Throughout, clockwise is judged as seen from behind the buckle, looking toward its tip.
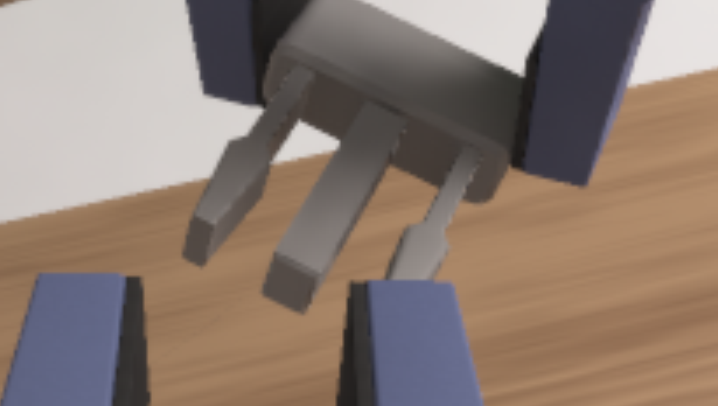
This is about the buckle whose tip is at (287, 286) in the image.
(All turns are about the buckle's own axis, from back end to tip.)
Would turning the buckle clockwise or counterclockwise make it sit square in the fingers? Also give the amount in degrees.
clockwise, 16°
